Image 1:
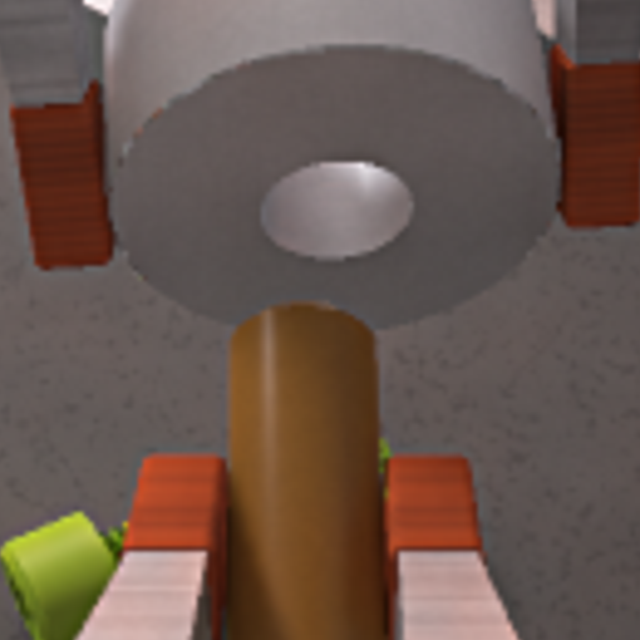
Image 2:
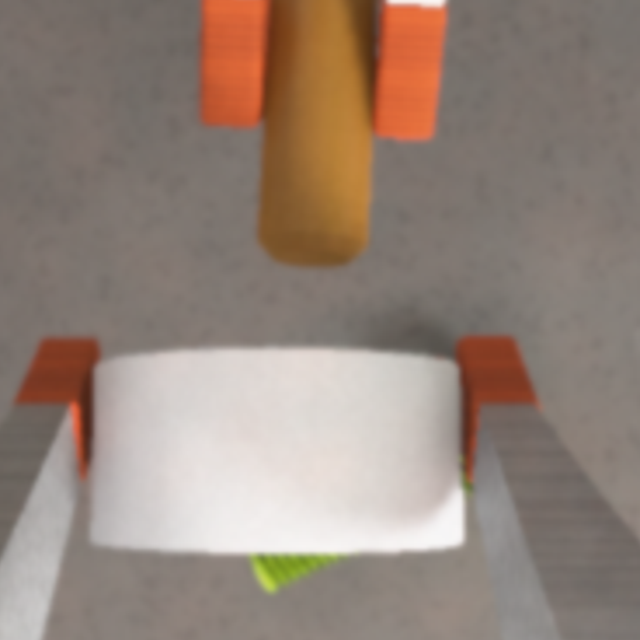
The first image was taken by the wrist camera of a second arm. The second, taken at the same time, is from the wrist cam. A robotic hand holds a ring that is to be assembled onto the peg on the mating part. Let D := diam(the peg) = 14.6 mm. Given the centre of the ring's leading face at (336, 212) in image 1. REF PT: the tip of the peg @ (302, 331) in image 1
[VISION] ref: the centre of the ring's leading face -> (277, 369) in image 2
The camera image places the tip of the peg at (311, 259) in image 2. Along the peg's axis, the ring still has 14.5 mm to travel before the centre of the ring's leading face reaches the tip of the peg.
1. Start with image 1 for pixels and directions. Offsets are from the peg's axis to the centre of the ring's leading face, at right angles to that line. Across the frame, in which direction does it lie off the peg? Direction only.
right
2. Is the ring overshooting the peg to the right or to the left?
right
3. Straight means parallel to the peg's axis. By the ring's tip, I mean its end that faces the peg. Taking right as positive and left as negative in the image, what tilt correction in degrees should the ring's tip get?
-3°
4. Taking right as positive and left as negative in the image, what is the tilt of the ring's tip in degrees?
3°
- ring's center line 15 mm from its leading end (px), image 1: (326, 99)
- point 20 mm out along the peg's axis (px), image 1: (300, 170)
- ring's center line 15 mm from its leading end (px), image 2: (277, 486)
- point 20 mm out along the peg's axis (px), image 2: (303, 413)
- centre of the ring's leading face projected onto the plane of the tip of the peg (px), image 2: (283, 258)
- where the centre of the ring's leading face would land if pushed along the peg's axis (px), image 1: (340, 330)
